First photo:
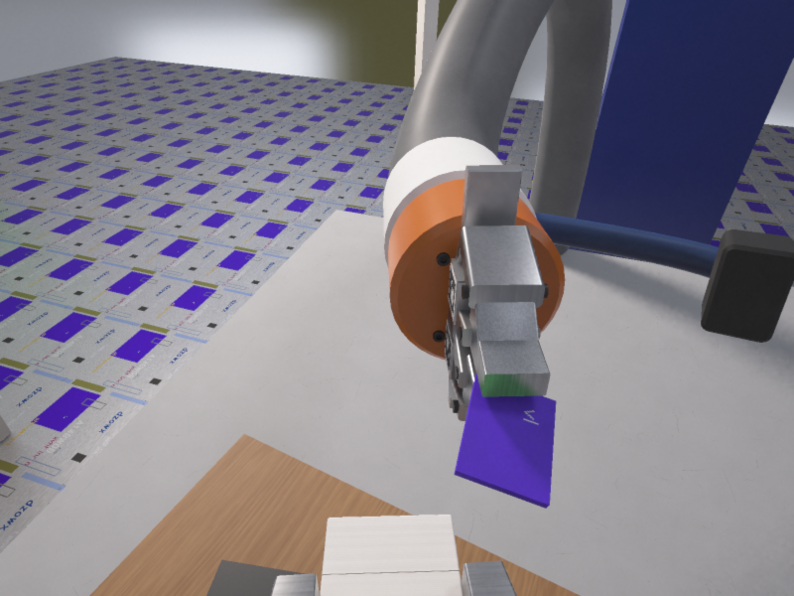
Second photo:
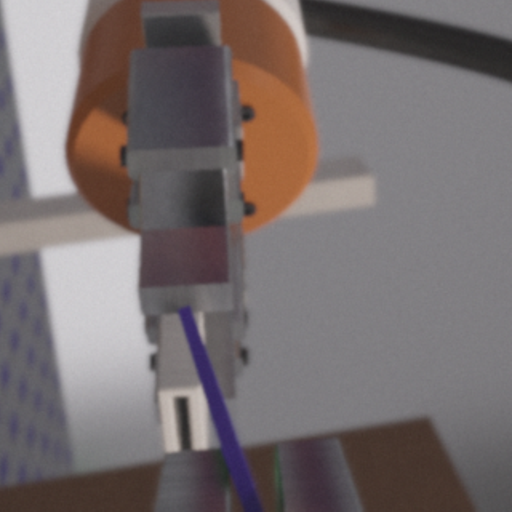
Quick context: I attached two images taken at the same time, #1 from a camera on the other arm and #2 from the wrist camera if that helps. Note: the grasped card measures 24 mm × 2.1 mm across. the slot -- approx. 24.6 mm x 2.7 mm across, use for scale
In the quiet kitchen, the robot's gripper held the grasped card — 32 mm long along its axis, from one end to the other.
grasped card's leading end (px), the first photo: (501, 490)
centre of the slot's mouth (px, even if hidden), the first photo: (389, 525)
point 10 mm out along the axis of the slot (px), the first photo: (389, 490)
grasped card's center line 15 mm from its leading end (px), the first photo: (508, 438)
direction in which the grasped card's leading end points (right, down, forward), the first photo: [-0.28, 0.66, -0.70]
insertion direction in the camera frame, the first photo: [0.03, 0.51, -0.86]
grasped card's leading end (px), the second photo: (205, 367)
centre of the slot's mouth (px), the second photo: (183, 438)
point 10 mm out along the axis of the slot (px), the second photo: (182, 493)
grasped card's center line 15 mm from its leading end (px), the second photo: (226, 430)
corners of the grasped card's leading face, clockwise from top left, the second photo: (177, 309), (189, 304), (232, 421), (220, 427)
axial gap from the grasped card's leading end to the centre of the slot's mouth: 5.0 mm
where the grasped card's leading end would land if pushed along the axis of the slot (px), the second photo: (205, 340)
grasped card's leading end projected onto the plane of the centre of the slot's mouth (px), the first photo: (505, 508)
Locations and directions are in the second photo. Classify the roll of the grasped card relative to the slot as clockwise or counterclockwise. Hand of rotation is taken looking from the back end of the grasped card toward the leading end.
counterclockwise
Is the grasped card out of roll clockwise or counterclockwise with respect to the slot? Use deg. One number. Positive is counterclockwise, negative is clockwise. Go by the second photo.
13
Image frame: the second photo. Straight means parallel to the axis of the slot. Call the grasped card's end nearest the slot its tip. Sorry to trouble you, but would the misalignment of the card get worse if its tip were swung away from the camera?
Yes
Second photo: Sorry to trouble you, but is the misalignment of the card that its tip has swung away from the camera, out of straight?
Yes
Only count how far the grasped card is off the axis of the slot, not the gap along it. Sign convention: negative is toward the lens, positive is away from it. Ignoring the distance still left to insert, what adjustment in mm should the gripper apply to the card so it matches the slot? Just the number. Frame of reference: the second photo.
27.8
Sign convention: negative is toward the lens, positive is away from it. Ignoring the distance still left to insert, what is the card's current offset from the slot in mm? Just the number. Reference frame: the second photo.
-27.8
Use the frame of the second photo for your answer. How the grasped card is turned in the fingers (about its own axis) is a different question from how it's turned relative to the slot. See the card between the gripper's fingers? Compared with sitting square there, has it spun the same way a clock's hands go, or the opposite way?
It has spun the opposite way to a clock's hands, by 14°.
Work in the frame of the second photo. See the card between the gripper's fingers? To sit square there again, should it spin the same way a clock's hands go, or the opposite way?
It should spin the same way as a clock's hands, by 14°.
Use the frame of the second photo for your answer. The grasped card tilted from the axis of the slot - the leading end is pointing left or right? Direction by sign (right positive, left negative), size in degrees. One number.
-11
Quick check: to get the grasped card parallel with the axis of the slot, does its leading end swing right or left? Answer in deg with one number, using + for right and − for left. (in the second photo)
11
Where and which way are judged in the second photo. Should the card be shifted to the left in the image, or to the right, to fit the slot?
It should be shifted to the left.
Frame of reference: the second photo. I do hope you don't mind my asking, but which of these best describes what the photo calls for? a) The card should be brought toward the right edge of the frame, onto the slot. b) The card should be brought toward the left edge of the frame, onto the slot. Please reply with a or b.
b
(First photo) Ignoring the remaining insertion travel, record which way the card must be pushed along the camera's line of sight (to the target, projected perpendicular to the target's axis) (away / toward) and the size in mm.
Away, 1.4 mm
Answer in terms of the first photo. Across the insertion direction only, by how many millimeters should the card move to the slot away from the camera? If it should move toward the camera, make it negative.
+1.4 mm
